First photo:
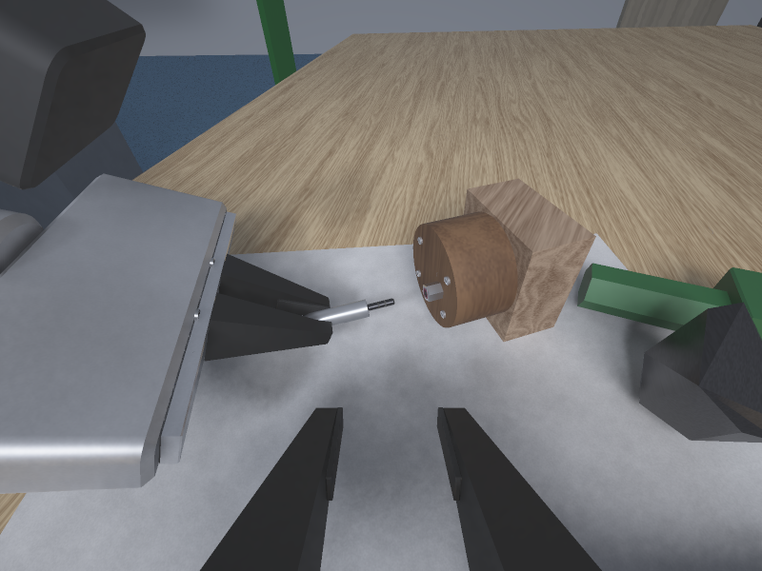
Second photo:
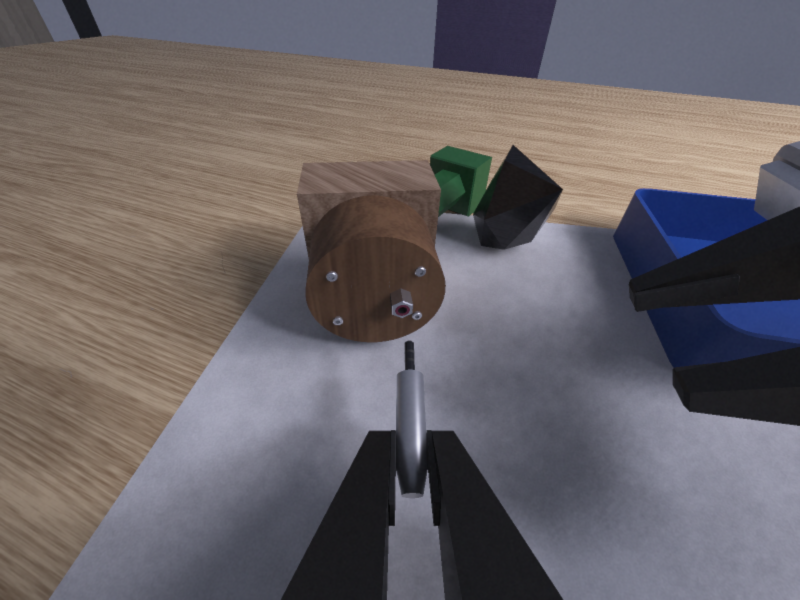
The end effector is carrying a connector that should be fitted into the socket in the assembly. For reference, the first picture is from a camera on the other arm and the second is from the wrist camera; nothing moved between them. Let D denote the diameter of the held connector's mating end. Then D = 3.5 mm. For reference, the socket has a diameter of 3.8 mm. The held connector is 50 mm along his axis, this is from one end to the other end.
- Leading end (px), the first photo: [394, 301]
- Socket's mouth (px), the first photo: [425, 293]
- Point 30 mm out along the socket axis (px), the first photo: [370, 307]
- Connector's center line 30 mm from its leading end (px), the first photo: [337, 315]
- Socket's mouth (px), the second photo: [402, 310]
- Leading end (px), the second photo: [409, 342]
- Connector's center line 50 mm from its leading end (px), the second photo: [412, 494]
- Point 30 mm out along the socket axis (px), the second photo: [413, 371]
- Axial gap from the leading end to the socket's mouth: 1.74 cm
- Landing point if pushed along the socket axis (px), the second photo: [403, 309]
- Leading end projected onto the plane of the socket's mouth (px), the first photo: [425, 293]
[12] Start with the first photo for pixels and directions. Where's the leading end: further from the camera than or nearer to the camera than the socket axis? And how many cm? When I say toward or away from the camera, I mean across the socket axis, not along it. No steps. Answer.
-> Nearer, 0.06 cm
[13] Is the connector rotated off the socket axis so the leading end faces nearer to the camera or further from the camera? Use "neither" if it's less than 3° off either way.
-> Nearer
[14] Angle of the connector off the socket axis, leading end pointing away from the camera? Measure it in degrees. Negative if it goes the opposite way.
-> -9
